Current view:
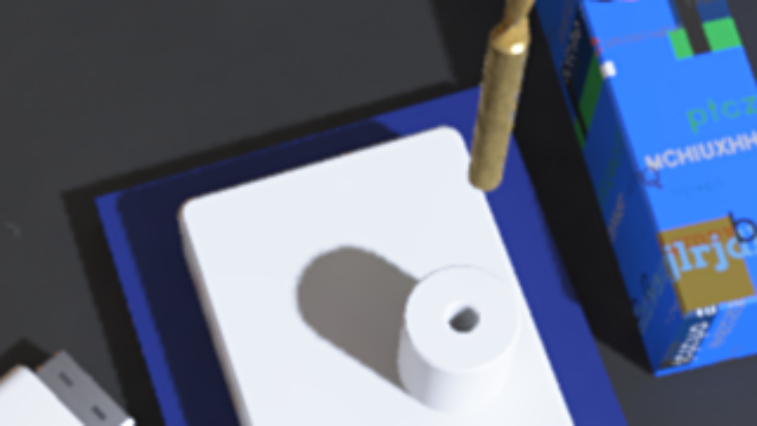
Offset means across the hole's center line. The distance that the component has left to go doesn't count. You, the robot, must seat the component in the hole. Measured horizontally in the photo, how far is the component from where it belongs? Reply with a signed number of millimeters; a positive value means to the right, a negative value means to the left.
-0.6 mm

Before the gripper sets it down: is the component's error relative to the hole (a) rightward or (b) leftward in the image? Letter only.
b

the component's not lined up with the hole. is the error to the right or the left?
to the left

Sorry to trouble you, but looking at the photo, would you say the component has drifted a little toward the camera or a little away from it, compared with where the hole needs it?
toward

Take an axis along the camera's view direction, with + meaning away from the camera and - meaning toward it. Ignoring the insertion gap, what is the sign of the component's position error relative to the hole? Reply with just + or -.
-

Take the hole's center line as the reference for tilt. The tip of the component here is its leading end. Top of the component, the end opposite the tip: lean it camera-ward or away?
Camera-ward

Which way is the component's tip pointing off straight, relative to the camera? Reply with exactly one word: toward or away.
toward
